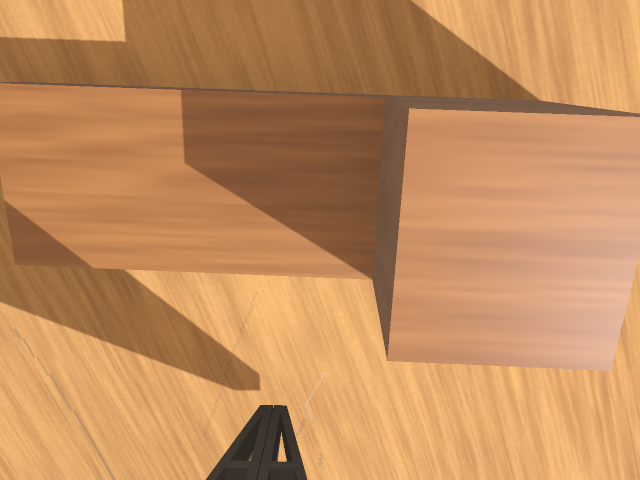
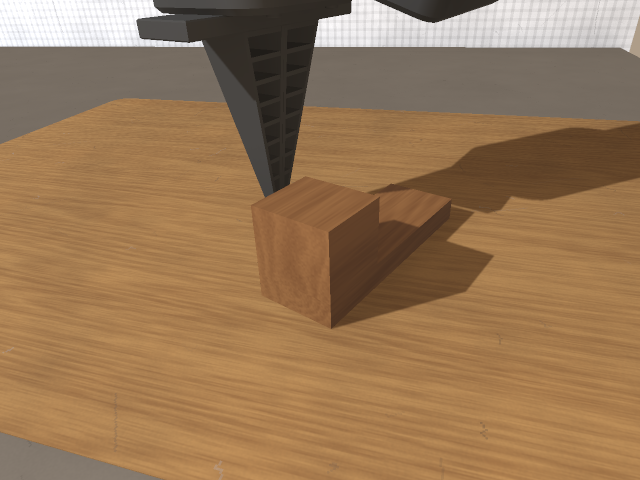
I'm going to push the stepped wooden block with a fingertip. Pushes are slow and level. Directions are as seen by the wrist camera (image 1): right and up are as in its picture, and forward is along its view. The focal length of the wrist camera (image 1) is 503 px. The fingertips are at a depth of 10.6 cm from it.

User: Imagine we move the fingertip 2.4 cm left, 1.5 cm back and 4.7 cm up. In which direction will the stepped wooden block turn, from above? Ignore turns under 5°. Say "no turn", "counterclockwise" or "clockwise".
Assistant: clockwise

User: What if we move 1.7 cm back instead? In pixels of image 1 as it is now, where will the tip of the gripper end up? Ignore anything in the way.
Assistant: (264, 447)
